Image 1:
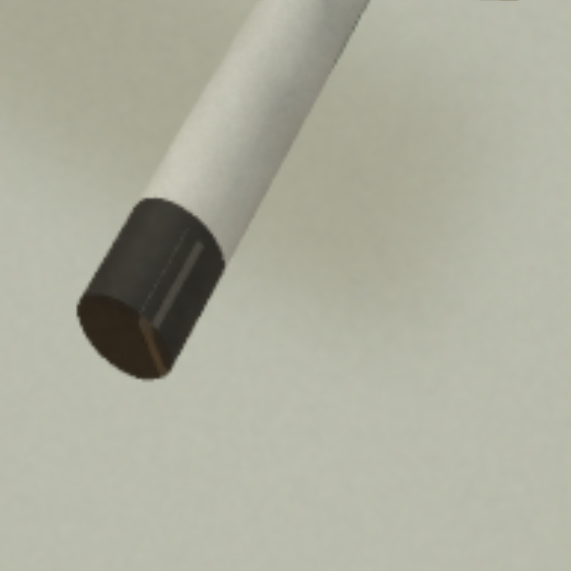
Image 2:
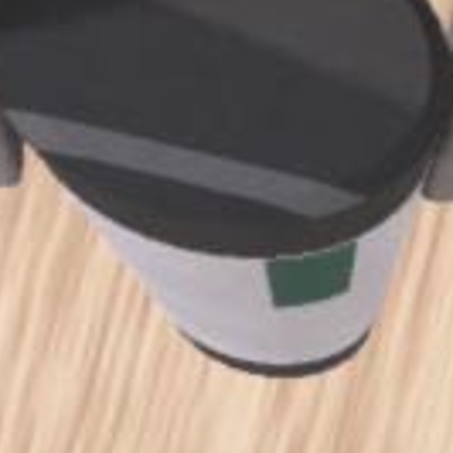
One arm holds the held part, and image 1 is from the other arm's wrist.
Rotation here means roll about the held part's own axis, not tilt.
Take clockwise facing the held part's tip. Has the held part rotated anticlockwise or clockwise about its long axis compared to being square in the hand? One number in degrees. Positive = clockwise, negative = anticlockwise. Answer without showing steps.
-13

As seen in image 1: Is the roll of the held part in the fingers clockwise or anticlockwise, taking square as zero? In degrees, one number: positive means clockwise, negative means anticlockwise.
-13

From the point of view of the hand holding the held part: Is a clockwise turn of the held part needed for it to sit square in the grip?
no
